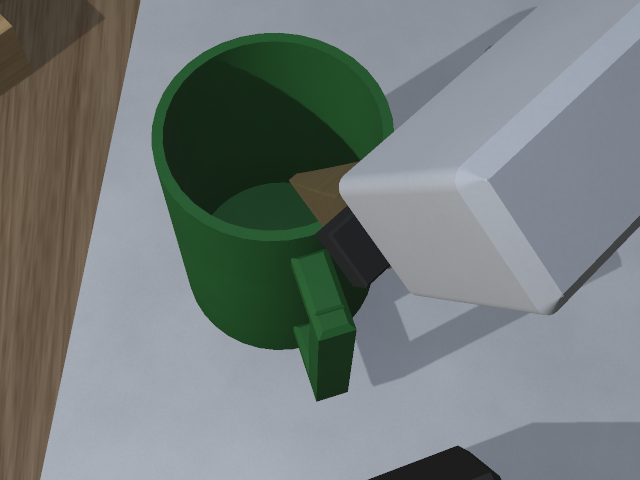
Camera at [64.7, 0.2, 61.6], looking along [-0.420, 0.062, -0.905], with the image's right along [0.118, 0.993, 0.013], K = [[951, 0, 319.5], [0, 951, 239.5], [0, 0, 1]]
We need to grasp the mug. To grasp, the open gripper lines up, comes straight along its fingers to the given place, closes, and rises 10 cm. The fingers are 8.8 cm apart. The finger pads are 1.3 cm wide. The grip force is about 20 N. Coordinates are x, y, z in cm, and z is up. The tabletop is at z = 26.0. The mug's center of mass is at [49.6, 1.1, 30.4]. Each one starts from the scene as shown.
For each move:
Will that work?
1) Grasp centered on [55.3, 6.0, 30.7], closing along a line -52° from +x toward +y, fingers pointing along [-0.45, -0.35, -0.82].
No
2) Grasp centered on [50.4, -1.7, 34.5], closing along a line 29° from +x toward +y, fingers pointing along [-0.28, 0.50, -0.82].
No
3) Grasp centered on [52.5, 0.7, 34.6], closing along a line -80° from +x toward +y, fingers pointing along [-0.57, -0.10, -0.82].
Yes
